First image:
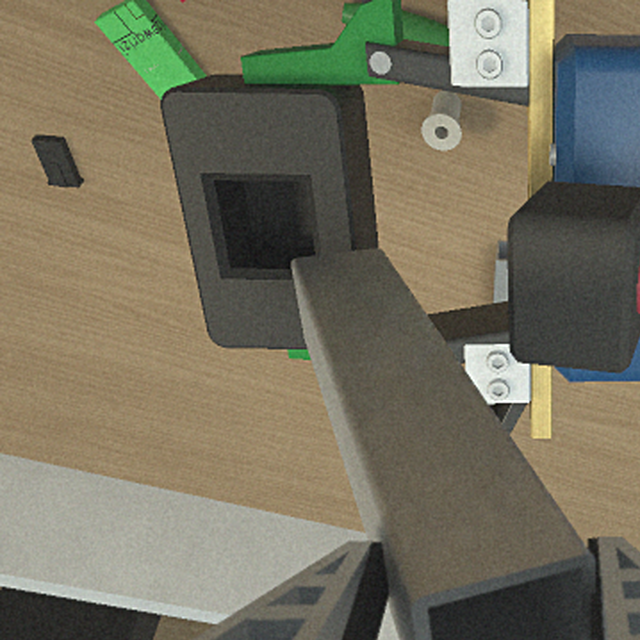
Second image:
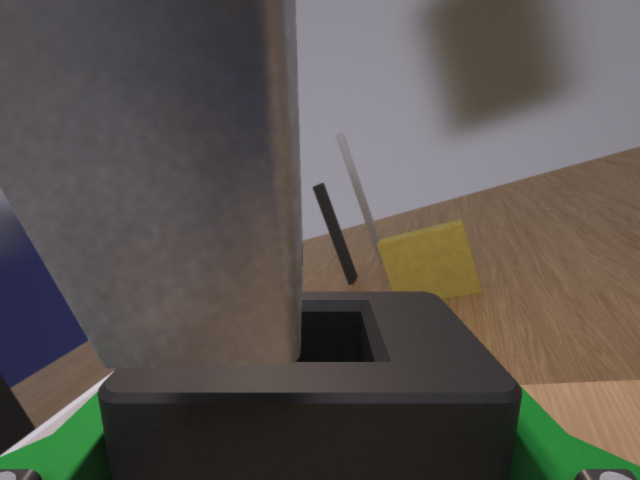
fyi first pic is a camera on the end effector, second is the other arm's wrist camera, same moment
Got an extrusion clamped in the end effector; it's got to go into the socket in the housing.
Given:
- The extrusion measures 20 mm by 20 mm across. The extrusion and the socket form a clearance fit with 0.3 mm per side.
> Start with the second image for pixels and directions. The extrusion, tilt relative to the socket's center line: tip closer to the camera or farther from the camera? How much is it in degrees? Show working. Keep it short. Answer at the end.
If it were straight, the extrusion would be seen about 69° from end-on
It's seen about 49° from end-on
Its tail end leans 69 - 49 = 20° closer to the camera, so its tip points farther from the camera
=> Farther, 20 deg
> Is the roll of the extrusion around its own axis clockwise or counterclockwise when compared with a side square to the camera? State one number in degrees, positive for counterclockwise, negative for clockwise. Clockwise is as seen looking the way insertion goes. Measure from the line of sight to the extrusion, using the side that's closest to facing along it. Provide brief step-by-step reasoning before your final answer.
Across its tip, its midline runs from [139, 297] to [302, 294]
Square to the camera, that would run from [132, 318] to [297, 276]
So it's rolled about 20° clockwise
=> -20
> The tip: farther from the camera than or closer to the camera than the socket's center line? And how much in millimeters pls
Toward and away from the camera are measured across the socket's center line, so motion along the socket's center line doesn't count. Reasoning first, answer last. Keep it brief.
The second image: tip at [221, 296], socket at [314, 325]
The first image: tip at [344, 296], socket at [264, 228]
Let g be the gap along the axis, d the offset away from the second image's camera, and s the offset to the right in the second image
s ≈ -13.8 mm
In the second image it looks 3.6 mm out along the axis: 0.89 g + 0.45 d + 0.05 s = 3.6
In the first image it looks -2.1 mm out along the axis: 0.41 g + 0.78 d - 0.47 s = -2.1
Solving: g = 14.1 mm, d = -18.4 mm
=> Closer, 18.4 mm
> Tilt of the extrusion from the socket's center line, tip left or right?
Right
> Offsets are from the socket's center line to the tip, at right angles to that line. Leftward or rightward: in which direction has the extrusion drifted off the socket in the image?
Leftward
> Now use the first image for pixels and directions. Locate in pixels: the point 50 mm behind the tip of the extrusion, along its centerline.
[388, 389]
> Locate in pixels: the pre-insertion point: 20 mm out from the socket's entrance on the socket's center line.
[235, 254]
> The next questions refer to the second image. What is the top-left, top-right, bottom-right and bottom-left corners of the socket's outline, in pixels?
[268, 303], [361, 303], [376, 354], [249, 354]
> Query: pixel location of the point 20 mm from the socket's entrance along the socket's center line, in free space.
[313, 223]
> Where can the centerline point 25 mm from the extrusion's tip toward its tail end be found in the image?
[171, 71]
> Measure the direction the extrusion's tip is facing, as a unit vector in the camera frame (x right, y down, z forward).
[-0.01, 0.83, 0.56]
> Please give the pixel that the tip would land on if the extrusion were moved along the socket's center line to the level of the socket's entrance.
[228, 396]
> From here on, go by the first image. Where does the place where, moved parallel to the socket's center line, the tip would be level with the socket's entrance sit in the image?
[357, 275]
